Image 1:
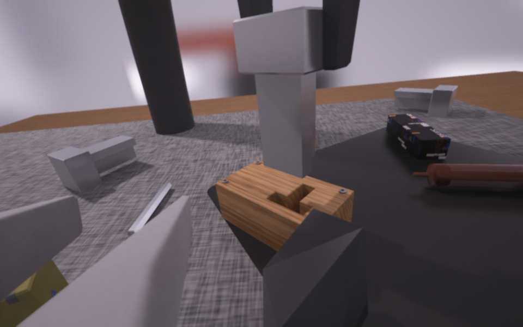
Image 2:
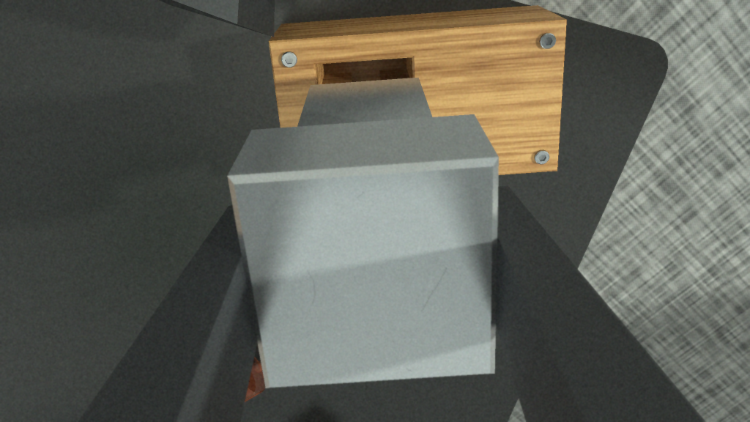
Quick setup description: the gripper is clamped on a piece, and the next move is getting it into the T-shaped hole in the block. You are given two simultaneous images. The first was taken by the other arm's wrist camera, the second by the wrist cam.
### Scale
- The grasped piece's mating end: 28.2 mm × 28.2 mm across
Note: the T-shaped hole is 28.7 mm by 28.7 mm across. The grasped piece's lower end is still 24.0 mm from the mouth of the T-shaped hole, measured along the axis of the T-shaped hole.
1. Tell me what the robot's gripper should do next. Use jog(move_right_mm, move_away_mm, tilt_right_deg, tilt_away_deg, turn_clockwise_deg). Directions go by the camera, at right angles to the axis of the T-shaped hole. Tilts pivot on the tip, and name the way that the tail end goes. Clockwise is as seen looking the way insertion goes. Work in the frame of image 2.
jog(-0.1, 0.0, 0, 0, 0)
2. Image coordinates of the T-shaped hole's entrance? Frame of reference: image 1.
(297,195)
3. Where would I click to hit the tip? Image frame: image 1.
(296,162)
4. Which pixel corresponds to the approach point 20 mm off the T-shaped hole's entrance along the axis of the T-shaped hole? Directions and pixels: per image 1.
(296,168)
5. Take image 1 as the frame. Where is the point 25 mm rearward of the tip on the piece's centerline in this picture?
(294,122)
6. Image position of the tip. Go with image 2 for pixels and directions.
(368,133)
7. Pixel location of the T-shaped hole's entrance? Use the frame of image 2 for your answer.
(367,108)
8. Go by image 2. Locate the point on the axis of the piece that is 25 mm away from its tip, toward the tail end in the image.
(369,166)
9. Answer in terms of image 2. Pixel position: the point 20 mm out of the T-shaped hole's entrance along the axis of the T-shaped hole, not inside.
(367,128)
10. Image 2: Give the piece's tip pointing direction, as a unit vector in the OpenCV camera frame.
[-0.02, -0.42, 0.91]
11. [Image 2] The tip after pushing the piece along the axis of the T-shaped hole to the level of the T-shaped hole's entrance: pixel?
(367,108)
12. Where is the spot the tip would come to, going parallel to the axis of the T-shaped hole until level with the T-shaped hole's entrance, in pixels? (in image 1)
(297,195)
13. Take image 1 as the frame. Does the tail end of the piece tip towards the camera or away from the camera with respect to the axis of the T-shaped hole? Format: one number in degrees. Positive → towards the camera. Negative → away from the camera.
0
